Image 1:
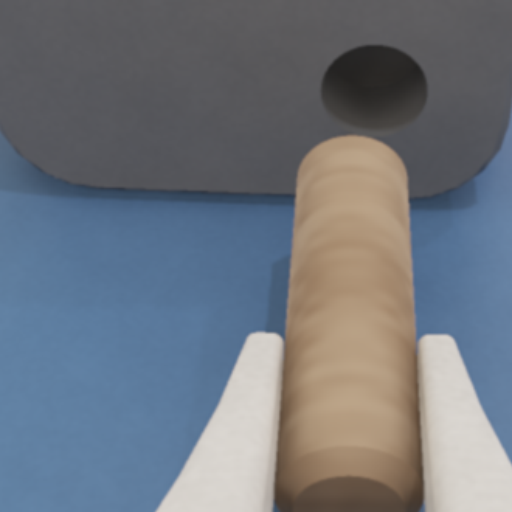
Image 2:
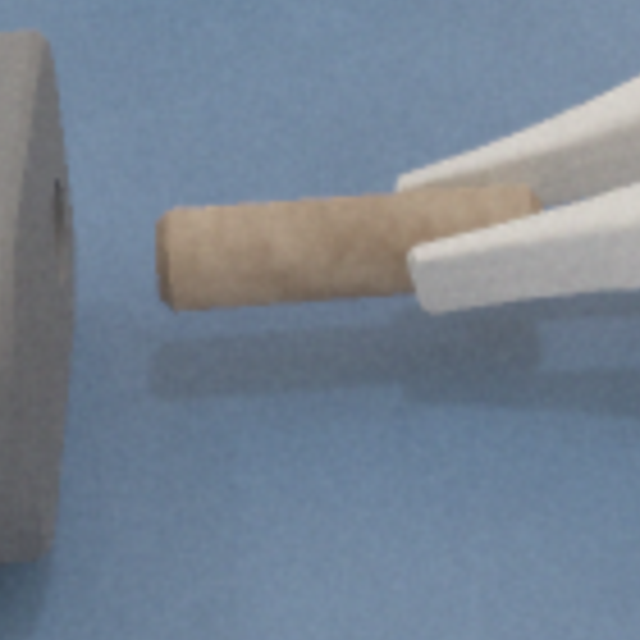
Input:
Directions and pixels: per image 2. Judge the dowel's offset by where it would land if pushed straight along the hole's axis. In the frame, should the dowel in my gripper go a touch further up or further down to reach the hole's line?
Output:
up
